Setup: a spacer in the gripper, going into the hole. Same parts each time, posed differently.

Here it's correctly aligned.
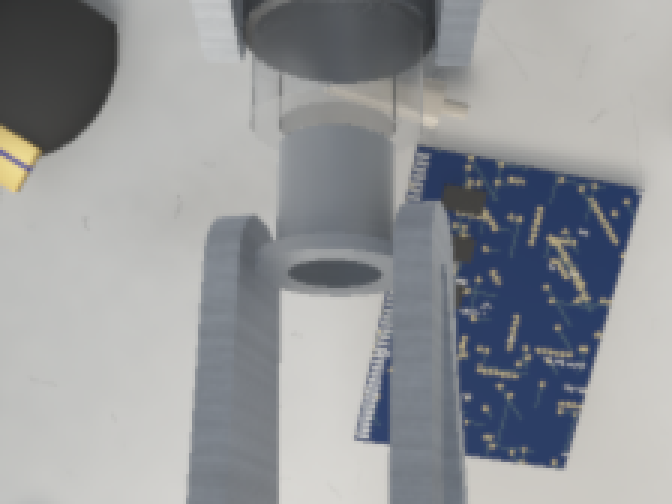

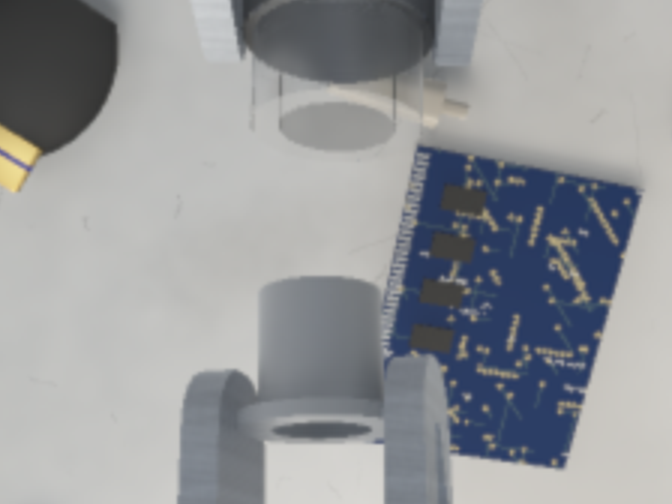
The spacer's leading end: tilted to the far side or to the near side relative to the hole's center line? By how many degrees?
0.4 deg to the far side

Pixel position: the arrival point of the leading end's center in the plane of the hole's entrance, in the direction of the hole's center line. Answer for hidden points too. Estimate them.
(323, 111)

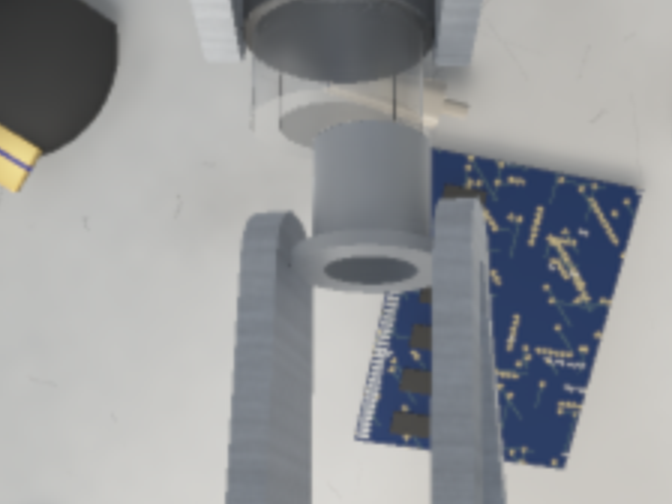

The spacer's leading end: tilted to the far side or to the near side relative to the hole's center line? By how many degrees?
0.0 deg

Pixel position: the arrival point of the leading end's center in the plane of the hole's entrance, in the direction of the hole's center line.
(372, 126)

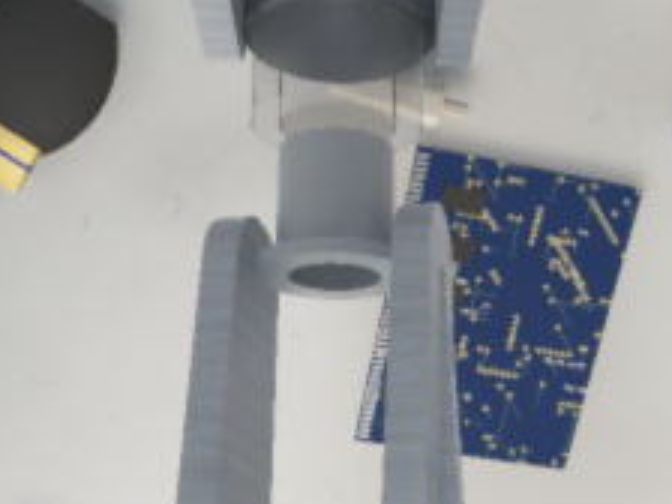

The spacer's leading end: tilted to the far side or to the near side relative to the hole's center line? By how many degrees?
0.0 deg

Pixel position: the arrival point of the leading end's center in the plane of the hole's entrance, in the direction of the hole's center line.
(337, 128)

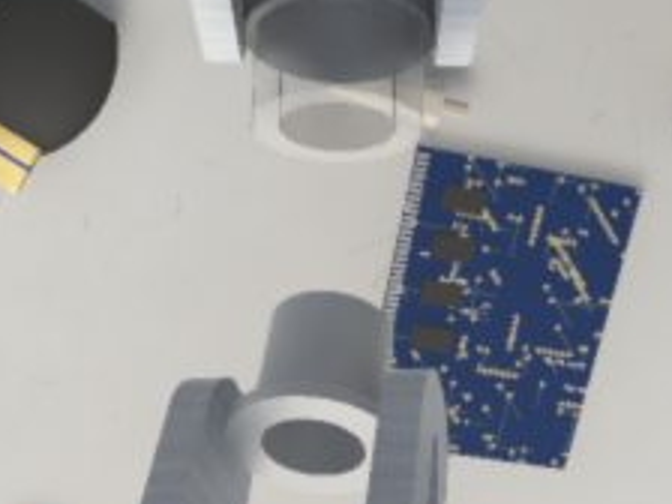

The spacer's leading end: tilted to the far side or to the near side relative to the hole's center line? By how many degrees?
23.4 deg to the far side

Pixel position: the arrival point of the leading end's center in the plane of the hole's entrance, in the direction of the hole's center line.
(335, 110)

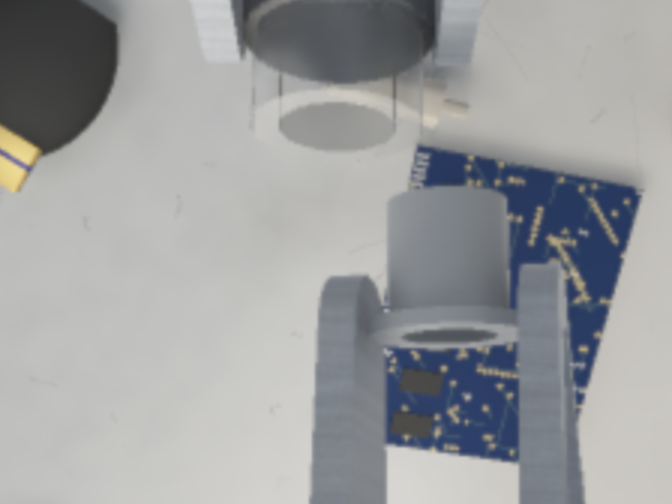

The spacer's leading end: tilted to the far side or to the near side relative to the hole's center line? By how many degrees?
5.1 deg to the near side

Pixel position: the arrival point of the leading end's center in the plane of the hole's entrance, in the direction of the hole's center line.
(446, 116)

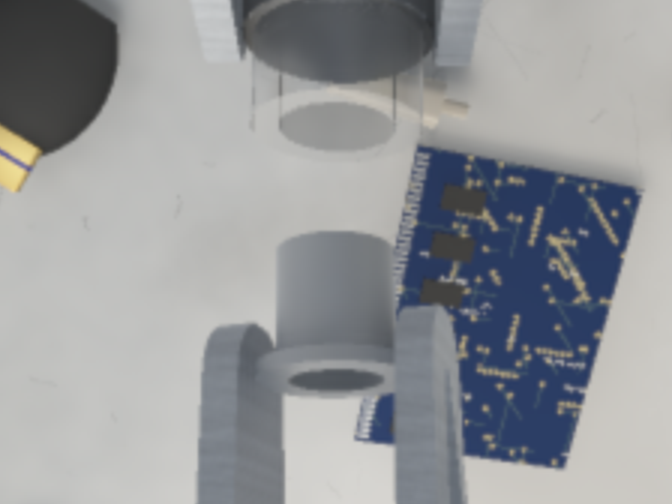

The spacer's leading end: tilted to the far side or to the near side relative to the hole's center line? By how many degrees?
1.6 deg to the far side

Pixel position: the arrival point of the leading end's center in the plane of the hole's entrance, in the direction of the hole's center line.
(337, 128)

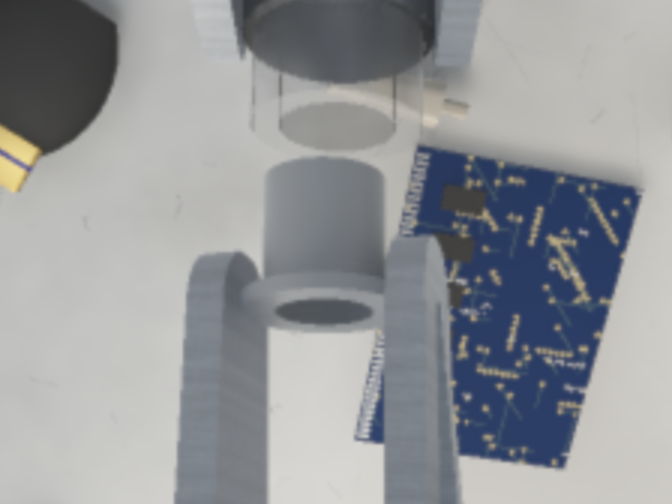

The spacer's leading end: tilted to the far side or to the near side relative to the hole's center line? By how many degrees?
0.2 deg to the far side

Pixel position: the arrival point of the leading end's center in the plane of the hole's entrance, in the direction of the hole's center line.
(326, 110)
